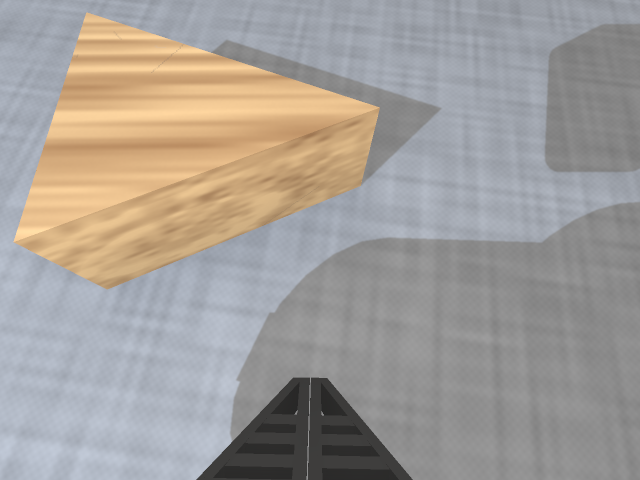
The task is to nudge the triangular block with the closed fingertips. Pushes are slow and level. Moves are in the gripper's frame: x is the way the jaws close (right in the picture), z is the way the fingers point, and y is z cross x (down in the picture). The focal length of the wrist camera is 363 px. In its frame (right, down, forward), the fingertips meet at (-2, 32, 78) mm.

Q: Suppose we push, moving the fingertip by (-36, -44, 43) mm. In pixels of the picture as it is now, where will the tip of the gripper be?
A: (187, 147)

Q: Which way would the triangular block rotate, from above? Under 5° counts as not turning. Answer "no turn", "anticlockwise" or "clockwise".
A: no turn

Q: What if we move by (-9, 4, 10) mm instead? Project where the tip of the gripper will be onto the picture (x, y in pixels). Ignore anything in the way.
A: (275, 369)
